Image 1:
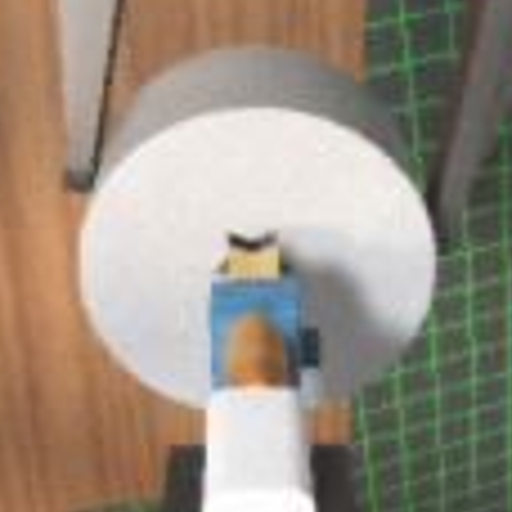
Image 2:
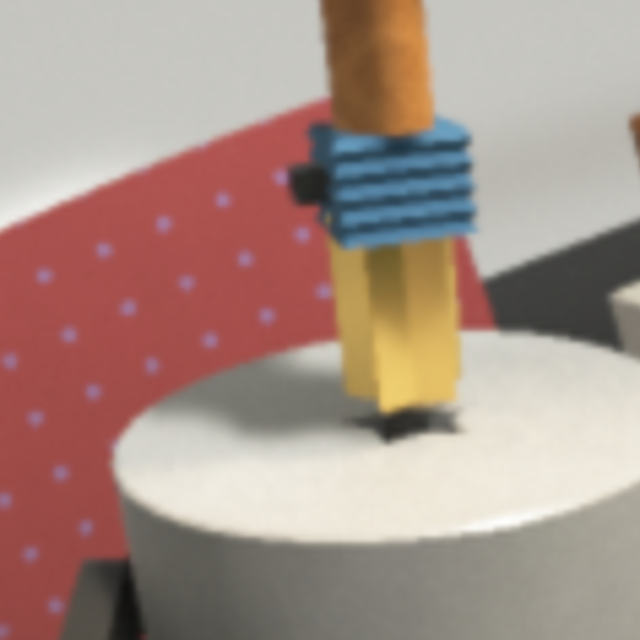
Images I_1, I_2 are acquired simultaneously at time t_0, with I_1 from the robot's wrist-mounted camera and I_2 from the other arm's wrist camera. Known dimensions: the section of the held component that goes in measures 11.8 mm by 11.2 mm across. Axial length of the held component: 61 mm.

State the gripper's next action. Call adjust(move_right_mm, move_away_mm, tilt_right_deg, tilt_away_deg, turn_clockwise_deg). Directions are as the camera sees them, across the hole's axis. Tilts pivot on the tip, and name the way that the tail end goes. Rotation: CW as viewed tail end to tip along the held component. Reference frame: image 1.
adjust(0.0, 0.0, 0, 0, 0)
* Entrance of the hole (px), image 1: [253, 262]
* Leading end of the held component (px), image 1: [253, 271]
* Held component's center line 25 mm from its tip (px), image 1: [255, 362]
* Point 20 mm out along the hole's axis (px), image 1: [255, 331]
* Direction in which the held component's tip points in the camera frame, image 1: [0.02, -0.69, 0.73]
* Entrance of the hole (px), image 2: [411, 419]
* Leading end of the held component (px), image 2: [408, 392]
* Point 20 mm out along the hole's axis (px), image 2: [392, 220]
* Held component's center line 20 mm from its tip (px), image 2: [389, 190]
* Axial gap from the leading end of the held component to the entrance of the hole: 3 mm
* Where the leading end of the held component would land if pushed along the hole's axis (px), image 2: [411, 419]
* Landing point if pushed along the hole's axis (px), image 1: [253, 262]
